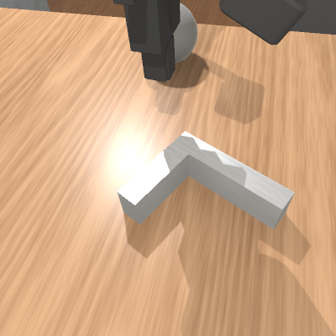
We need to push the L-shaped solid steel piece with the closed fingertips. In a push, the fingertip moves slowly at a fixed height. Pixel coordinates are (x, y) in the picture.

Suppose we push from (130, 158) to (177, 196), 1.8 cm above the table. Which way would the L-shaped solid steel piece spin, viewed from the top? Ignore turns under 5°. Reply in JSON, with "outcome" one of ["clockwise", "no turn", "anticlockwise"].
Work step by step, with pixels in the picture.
In the picture, it goes mostly right.
The center of mass is at (200, 179).
The push's line passes below the center of mass.
Pushing right, below the center of mass, turns it counterclockwise.
Answer: {"outcome": "anticlockwise"}
